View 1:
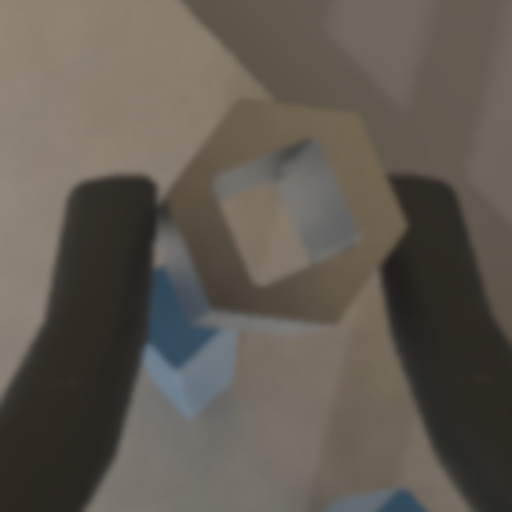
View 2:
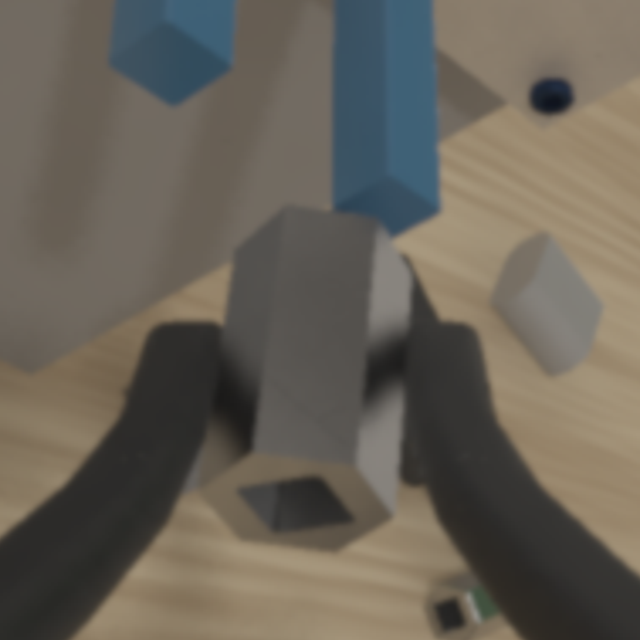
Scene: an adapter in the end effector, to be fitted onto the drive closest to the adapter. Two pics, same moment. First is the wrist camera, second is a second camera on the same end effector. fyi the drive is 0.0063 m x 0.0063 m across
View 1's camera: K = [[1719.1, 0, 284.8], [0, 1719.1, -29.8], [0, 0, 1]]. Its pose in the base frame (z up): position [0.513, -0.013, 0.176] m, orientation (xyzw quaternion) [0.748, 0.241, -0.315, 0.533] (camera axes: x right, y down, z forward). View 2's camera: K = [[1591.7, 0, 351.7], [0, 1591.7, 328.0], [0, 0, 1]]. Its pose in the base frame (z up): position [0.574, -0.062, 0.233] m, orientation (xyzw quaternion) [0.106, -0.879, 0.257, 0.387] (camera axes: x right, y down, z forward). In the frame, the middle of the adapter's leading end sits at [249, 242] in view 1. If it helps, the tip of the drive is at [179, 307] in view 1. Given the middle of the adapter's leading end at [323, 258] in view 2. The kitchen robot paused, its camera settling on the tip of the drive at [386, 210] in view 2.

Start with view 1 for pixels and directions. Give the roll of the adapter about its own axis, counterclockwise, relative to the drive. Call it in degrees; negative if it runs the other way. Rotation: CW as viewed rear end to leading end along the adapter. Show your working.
Across its leading end, its midline runs from [213, 154] to [287, 331]
Matched to the drive, that would run from [186, 171] to [313, 313]
So it's rolled about 20° clockwise
=> -20
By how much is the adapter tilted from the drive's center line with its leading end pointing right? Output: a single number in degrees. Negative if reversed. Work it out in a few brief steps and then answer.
Leading end at [249, 242]
20 mm back along its center line: [281, 215]
If it were straight, that would be at [255, 190]
The difference has a component of 25.6 px right
At about 16.94 px/mm, that's 25.6 / 16.94 = 1.5 mm
Its rear end leans asin(1.5 / 20) = 4° that way, so its leading end points left
=> -4
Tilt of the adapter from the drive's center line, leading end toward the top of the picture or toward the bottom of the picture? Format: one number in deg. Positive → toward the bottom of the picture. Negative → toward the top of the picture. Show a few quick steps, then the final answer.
Leading end at [249, 242]
20 mm back along its center line: [281, 215]
If it were straight, that would be at [255, 190]
The difference has a component of 24.5 px toward the bottom of the picture
At about 16.84 px/mm, that's 24.5 / 16.84 = 1.5 mm
Its rear end leans asin(1.5 / 20) = 4° that way, so its leading end points toward the top of the picture
=> -4
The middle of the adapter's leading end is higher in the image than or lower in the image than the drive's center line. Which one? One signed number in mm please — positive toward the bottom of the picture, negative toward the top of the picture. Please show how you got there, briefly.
Leading end at [249, 242], drive at [179, 307]
Gap along the axis ≈ 1.5 mm
Pushed straight on, it lands at [249, 245]
Its miss has a component of 63.0 px toward the top of the picture
Scale that way ≈ 14.27 px/mm
Offset = 63.0 / 14.27 = 4.4 mm
=> -4.4
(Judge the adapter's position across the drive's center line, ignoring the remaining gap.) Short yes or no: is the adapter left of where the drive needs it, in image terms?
No
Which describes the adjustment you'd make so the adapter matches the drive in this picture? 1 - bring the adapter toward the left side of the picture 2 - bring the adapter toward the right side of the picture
1
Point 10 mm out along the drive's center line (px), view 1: [176, 289]
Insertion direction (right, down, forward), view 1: [-0.04, 0.30, 0.95]
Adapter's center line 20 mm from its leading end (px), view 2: [299, 472]
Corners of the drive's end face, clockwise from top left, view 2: [328, 209], [389, 174], [444, 212], [383, 244]
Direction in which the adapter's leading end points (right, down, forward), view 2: [0.07, -0.79, 0.60]
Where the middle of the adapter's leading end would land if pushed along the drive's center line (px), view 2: [323, 243]
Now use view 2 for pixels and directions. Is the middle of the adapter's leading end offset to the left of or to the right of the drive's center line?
Left
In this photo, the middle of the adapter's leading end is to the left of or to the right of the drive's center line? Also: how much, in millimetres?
Left, 4.9 mm
